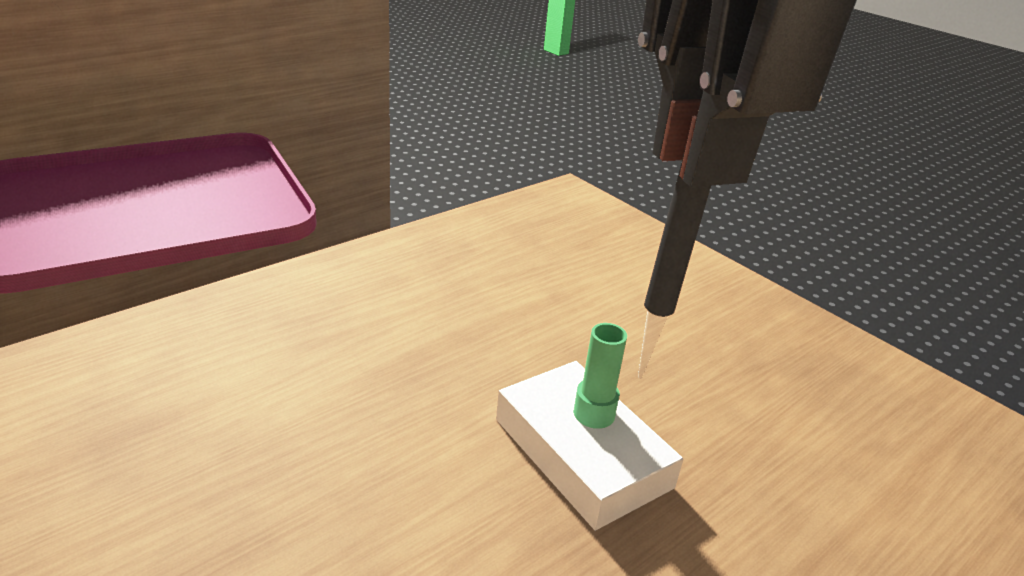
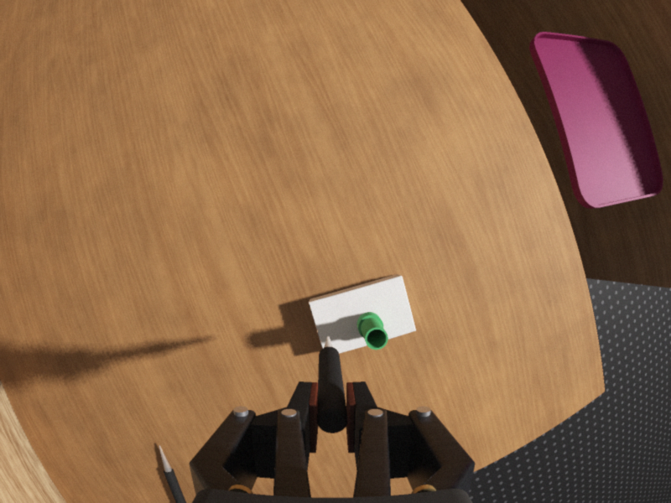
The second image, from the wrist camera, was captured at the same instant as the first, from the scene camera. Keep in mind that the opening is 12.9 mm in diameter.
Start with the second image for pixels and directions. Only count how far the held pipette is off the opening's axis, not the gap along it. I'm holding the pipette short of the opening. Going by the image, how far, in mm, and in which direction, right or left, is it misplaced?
30.6 mm, left
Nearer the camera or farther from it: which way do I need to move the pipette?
Farther from it.
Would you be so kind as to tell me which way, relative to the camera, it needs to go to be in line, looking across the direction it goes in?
Away from the camera
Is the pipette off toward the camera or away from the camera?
toward the camera
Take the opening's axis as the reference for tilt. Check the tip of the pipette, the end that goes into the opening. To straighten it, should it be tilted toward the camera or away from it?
Away from it
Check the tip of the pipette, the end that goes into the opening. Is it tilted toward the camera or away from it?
Toward the camera
